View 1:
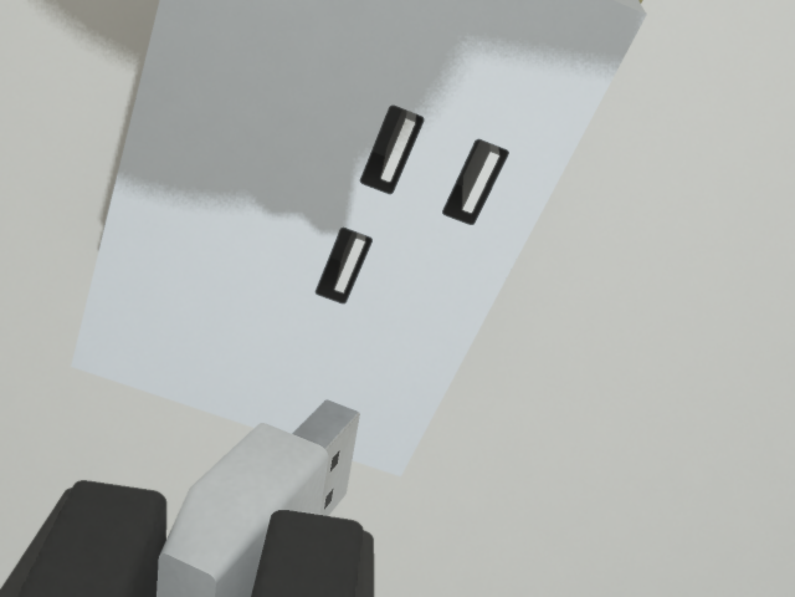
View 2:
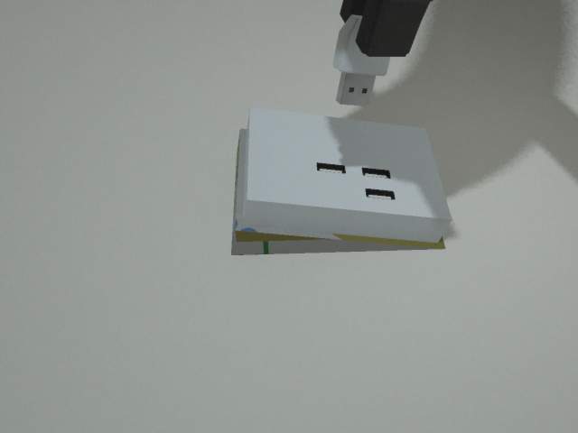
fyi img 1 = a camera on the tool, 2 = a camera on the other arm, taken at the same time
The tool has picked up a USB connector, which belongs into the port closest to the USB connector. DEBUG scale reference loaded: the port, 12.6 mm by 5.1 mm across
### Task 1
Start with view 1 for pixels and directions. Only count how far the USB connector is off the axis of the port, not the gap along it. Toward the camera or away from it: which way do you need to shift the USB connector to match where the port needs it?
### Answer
Toward
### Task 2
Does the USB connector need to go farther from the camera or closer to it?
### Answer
Closer to the camera, by 1.7 mm.
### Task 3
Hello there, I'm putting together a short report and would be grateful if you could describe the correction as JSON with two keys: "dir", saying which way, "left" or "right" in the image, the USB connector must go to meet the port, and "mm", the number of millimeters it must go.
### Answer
{"dir": "left", "mm": 3.8}
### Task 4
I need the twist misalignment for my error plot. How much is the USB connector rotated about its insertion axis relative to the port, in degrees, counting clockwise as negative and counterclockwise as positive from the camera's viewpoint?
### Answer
13°
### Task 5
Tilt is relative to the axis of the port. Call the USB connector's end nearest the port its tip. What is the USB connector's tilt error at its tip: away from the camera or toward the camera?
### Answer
The tip is off by 4° away from the camera.
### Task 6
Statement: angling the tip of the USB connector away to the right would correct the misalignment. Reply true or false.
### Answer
false
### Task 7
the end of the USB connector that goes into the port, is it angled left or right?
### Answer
right
